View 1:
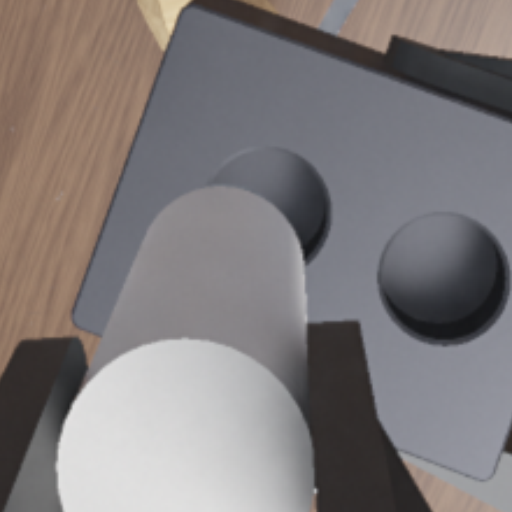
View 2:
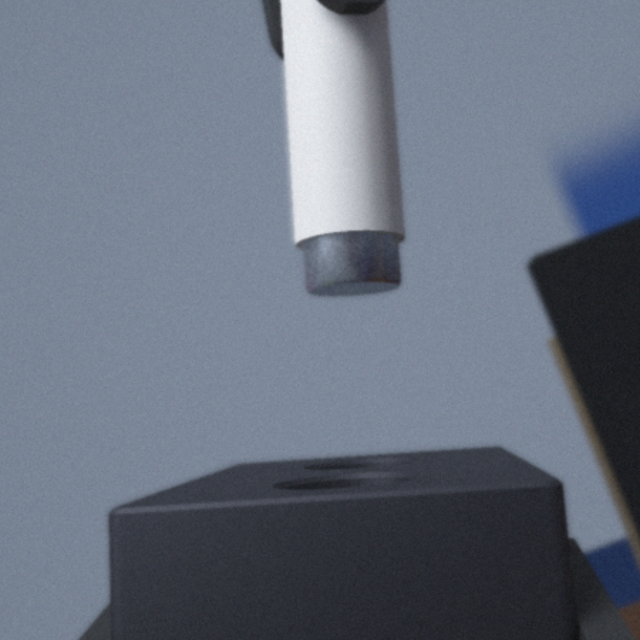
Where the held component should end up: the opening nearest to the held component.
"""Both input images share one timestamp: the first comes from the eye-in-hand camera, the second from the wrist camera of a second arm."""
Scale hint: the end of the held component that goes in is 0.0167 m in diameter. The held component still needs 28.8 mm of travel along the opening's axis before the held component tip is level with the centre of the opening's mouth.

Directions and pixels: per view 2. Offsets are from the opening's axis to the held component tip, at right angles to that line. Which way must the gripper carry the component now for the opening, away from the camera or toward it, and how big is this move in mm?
Toward the camera, 5 mm.
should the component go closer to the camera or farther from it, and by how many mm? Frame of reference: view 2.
closer to the camera, 5 mm
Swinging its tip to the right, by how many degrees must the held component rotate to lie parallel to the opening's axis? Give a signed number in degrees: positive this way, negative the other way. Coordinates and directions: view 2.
0.0
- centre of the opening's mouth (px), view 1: (265, 212)
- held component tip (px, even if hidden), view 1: (224, 251)
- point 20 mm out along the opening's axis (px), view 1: (263, 248)
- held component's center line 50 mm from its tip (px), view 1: (196, 408)
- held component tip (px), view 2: (353, 289)
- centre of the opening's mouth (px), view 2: (362, 463)
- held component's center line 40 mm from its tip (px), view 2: (338, 69)
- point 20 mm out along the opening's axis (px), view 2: (353, 338)
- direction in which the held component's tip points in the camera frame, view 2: [0.07, 0.99, -0.15]
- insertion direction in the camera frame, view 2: [0.07, 0.99, -0.15]
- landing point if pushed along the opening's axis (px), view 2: (365, 460)
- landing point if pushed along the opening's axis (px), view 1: (233, 199)
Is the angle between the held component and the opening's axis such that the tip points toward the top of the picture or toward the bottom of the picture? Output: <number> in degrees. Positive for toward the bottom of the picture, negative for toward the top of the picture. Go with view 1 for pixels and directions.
0.0
